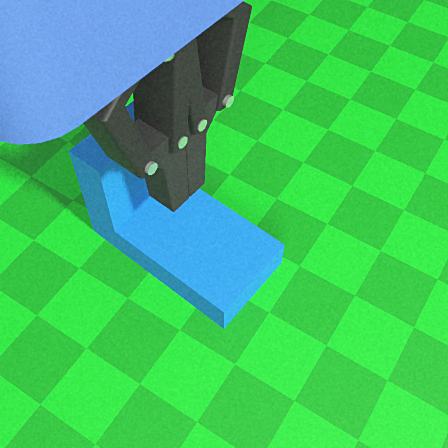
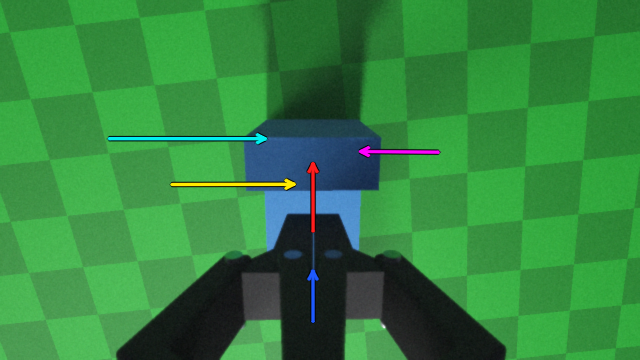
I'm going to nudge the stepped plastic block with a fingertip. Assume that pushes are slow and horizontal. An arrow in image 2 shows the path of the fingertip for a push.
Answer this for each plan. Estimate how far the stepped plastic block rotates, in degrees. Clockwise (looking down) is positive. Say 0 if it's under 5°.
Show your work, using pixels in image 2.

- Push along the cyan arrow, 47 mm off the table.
Center of mass: (312, 190)
Path: (109, 138) to (265, 138)
Looking along the push, its line passes 26 mm left of the center of mass.
Pushing on the left turns it clockwise.
Answer: 16
